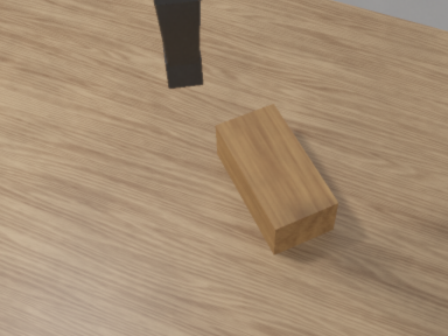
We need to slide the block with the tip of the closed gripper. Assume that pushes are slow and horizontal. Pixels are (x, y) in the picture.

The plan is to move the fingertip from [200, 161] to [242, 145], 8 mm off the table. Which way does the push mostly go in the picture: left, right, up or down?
right

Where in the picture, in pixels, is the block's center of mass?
[273, 177]

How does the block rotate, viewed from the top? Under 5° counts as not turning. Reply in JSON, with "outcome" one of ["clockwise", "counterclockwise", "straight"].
{"outcome": "clockwise"}
